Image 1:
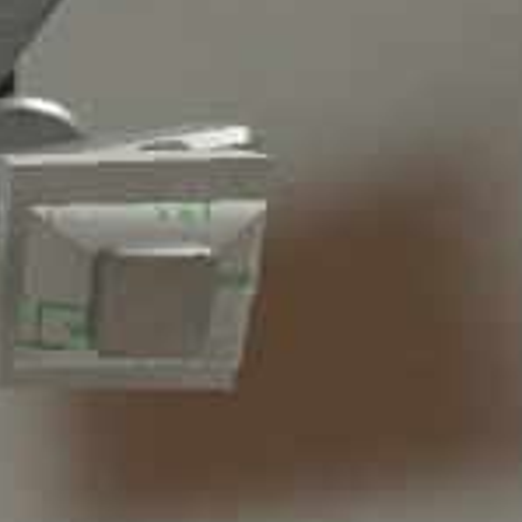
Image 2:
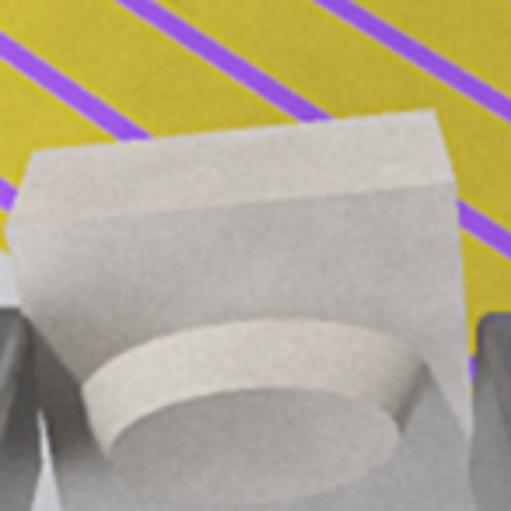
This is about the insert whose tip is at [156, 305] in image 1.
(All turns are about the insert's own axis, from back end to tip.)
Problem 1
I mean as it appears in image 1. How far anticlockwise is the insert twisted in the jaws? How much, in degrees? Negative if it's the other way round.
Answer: -7

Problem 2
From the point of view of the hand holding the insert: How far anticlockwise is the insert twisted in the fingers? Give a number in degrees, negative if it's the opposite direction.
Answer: 7

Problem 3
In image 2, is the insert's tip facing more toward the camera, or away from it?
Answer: Away

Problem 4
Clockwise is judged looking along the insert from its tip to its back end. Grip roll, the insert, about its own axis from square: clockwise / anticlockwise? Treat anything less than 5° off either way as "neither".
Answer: Clockwise

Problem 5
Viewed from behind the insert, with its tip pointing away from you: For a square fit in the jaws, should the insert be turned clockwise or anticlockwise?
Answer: Clockwise
